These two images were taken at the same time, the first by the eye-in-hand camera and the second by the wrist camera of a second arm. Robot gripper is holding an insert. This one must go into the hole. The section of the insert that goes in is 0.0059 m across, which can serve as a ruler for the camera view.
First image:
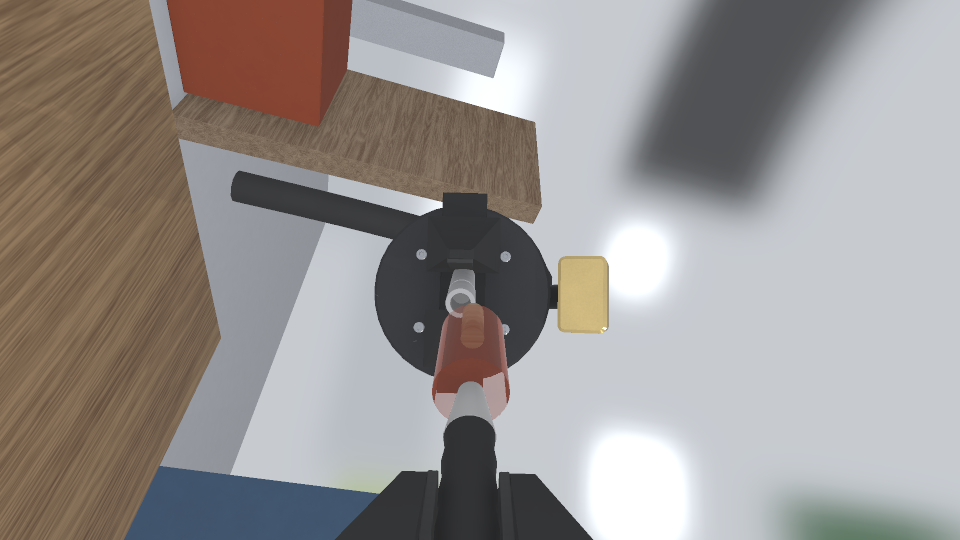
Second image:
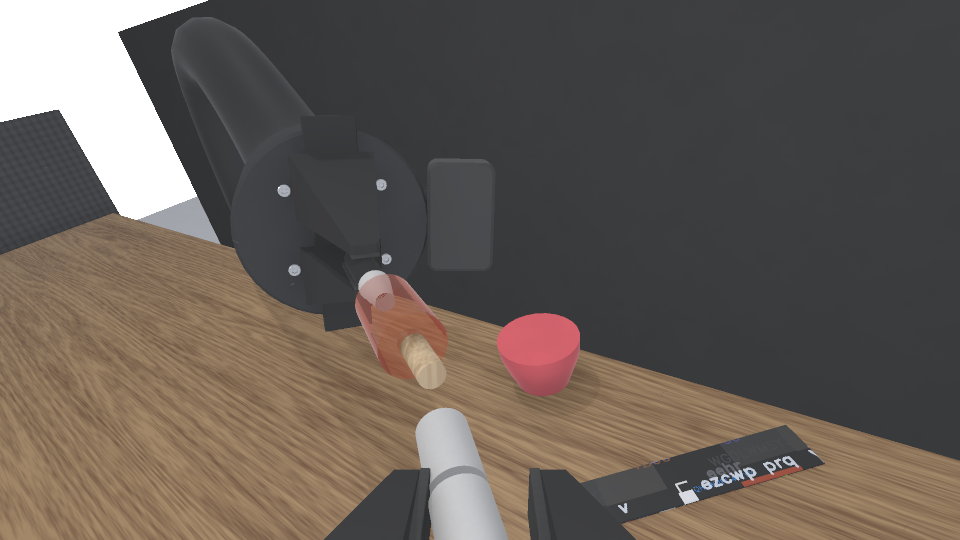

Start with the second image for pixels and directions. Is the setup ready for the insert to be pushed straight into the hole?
Not yet. Tilt the insert's back end 9.5° right, pivoting on its tip. Move the insert 0.9 mm left and 3.8 mm to the far side. Then guide it straight in.
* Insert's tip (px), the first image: [473, 312]
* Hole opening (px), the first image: [460, 303]
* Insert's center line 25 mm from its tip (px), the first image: [471, 355]
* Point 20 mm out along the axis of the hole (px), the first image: [458, 320]
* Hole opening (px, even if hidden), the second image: [442, 430]
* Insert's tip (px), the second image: [432, 376]
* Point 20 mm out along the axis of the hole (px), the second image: [426, 371]
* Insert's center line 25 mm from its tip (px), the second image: [399, 324]
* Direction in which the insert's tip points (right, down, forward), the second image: [0.40, 0.29, -0.87]
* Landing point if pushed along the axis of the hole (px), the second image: [442, 411]
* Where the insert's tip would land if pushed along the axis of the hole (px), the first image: [473, 302]
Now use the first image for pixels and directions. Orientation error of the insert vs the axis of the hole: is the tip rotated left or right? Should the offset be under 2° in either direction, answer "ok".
ok
